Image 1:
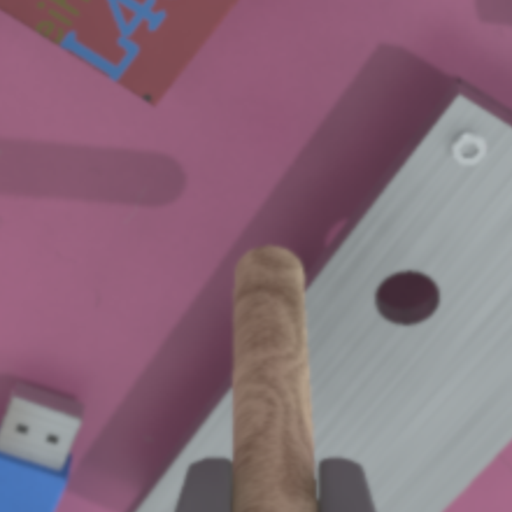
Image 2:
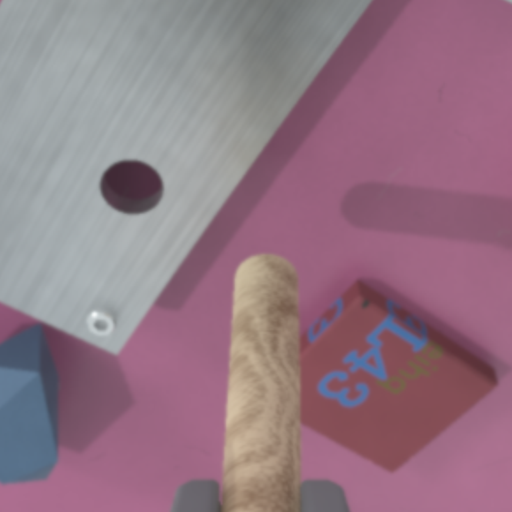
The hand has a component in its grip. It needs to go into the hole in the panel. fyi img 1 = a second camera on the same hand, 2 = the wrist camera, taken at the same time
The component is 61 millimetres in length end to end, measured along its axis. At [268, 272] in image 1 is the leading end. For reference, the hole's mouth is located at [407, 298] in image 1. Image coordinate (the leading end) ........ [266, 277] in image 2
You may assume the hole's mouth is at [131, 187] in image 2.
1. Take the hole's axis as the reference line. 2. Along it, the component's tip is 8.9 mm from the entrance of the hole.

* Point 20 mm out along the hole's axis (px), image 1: [419, 382]
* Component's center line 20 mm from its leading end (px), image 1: [271, 360]
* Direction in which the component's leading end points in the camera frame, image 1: [-0.02, -0.63, 0.78]
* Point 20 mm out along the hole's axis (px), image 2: [116, 266]
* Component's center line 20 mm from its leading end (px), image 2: [264, 368]
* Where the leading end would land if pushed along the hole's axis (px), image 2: [266, 242]
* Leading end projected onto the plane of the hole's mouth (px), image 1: [269, 237]

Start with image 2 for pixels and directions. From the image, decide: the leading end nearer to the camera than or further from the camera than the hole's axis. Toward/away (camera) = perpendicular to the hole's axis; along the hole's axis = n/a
Further

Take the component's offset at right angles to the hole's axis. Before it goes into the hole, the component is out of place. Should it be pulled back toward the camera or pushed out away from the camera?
Pulled back

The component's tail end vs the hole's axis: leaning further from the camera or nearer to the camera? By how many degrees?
0.5 deg further

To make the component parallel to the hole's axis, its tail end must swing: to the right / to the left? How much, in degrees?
1.0 deg right

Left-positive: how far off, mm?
-20.8 mm
